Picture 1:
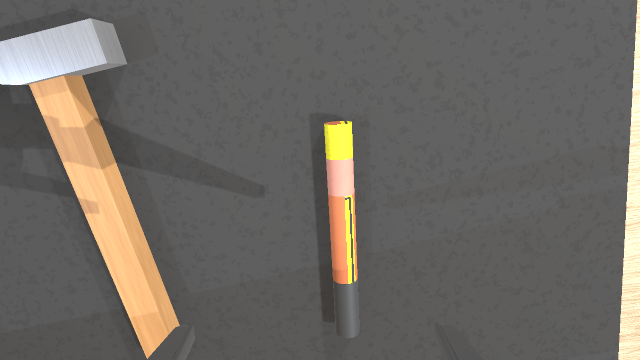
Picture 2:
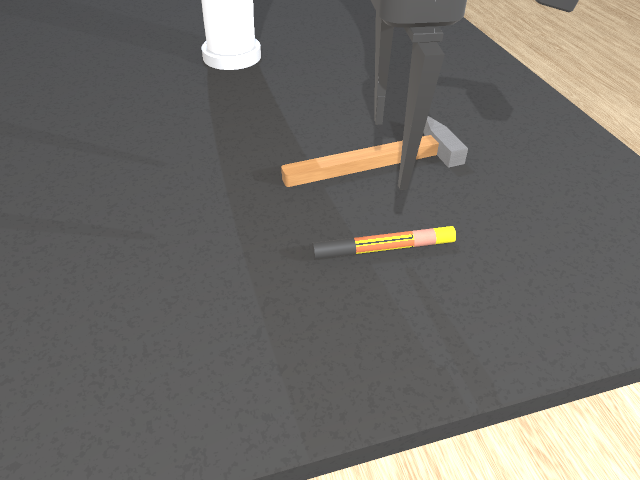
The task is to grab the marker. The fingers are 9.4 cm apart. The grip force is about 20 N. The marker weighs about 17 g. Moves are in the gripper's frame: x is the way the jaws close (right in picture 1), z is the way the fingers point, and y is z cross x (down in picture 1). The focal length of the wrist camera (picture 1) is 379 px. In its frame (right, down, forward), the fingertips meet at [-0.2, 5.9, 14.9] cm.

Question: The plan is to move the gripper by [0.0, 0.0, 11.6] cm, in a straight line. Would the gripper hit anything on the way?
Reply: Yes

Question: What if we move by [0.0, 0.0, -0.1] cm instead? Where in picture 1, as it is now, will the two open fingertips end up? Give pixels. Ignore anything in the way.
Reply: [194, 332] and [434, 330]

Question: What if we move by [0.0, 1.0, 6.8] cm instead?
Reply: [232, 267] and [396, 266]

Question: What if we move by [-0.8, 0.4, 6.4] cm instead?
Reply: [215, 262] and [384, 261]
